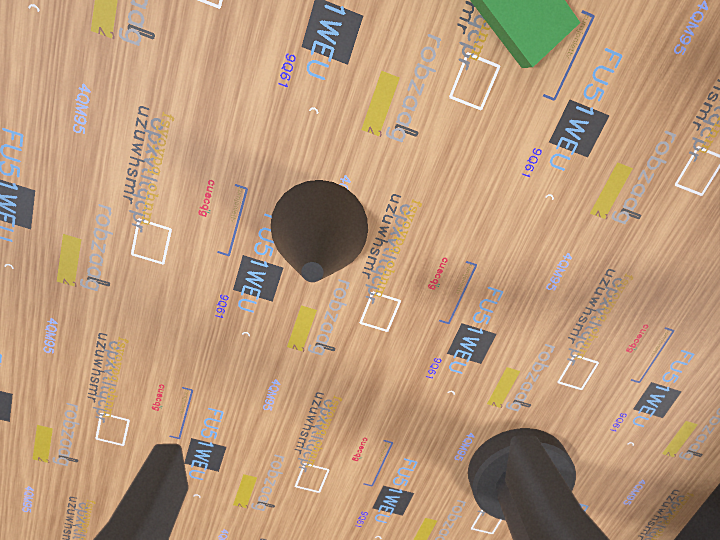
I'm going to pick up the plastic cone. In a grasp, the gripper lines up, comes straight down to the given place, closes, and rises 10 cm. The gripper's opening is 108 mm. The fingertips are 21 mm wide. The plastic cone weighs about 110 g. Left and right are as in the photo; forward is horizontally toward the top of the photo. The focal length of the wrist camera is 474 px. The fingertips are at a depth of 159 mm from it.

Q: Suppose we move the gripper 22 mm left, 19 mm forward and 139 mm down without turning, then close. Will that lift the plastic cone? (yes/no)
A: yes
